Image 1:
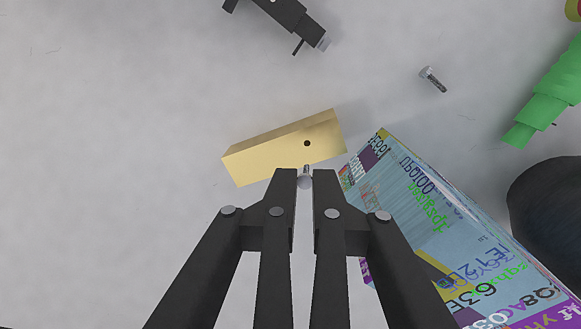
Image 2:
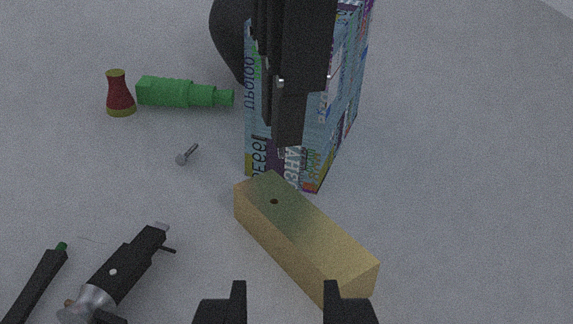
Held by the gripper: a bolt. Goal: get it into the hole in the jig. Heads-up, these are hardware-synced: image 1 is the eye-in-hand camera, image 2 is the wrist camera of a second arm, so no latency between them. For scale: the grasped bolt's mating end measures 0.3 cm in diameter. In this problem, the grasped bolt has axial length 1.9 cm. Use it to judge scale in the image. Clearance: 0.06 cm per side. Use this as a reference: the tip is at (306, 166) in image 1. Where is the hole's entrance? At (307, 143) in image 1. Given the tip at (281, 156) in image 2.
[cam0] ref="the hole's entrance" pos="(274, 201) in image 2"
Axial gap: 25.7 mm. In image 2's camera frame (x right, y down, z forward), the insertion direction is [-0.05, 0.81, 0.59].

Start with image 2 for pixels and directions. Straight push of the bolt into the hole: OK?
Not yet. Swing the bolt's rear end 5 degrees right and 4 degrees farther from the camera, pivoting on its tip. Move the bolt 2 mm left and 1 mm closer to the camera. Then slide it straight in.
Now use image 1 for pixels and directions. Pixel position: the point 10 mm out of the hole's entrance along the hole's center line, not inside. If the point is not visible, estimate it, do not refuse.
(307, 149)
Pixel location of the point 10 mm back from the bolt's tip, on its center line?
(305, 174)
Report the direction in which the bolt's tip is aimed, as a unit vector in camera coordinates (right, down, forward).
[0.11, -0.36, 0.93]
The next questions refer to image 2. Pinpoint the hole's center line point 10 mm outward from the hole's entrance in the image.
(274, 185)
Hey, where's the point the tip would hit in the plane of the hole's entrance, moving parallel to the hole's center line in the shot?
(279, 200)
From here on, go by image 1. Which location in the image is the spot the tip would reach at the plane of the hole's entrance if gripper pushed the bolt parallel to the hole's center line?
(306, 147)
